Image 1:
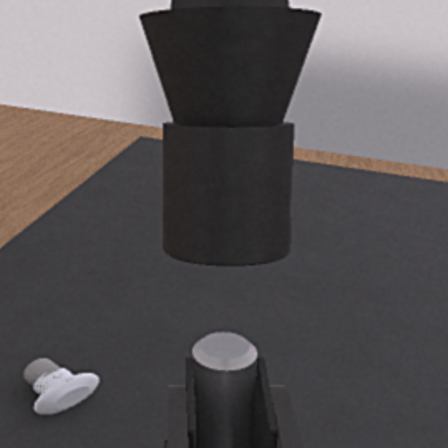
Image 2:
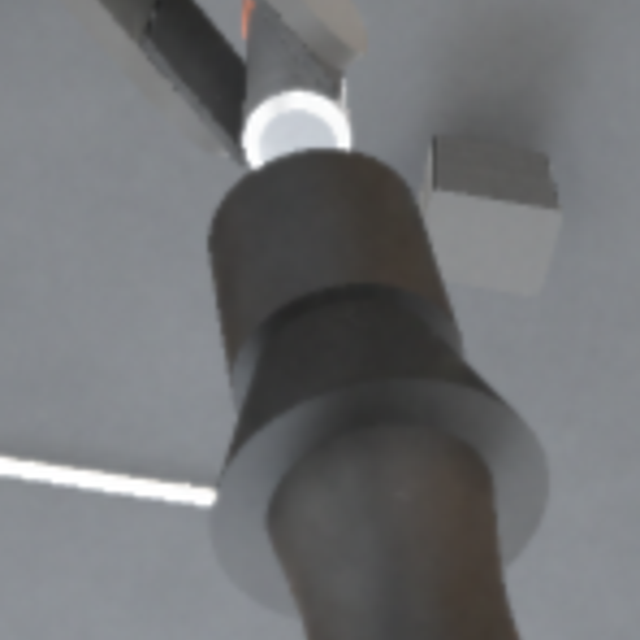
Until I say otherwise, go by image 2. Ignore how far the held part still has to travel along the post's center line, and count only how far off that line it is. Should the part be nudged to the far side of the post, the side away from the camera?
No

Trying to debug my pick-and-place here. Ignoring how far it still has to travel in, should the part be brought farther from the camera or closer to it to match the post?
Closer

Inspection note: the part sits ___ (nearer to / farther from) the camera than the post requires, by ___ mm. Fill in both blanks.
Farther from, 1.5 mm

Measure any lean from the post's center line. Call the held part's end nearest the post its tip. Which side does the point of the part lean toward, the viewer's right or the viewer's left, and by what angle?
The viewer's left, 6.4°

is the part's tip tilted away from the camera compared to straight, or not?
no

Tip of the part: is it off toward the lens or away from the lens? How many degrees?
Toward the lens, 8.8°

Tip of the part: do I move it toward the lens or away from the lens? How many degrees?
Away from the lens, 8.8°

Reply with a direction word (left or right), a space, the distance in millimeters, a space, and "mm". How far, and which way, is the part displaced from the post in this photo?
right 1.3 mm

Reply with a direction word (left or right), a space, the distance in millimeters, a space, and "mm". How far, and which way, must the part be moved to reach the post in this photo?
left 1.3 mm
